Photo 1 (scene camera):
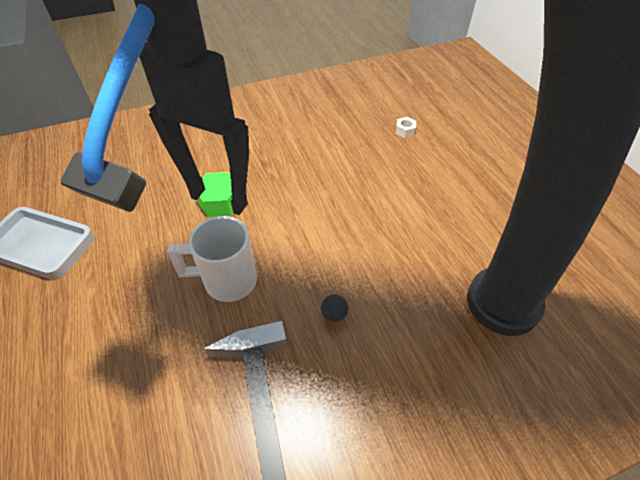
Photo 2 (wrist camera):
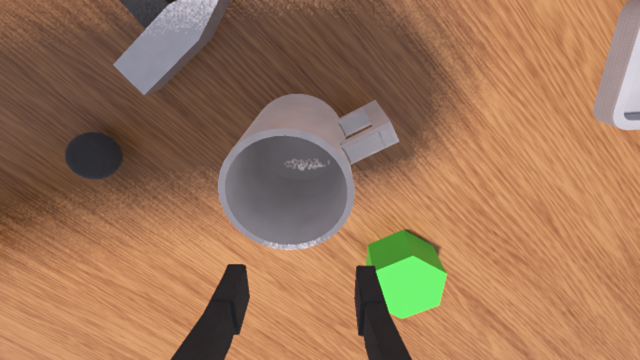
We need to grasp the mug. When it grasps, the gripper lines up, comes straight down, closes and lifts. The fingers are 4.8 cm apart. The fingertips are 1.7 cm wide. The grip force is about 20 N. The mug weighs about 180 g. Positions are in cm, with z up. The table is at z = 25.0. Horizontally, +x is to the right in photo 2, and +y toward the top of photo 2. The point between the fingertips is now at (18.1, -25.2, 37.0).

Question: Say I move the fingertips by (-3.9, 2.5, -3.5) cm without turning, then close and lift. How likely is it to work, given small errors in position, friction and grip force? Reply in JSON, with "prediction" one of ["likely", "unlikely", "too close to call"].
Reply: {"prediction": "too close to call"}

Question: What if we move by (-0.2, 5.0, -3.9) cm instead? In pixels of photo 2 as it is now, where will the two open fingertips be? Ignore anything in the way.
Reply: (252, 148) and (349, 148)

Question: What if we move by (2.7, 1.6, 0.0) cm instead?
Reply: (308, 253) and (420, 254)
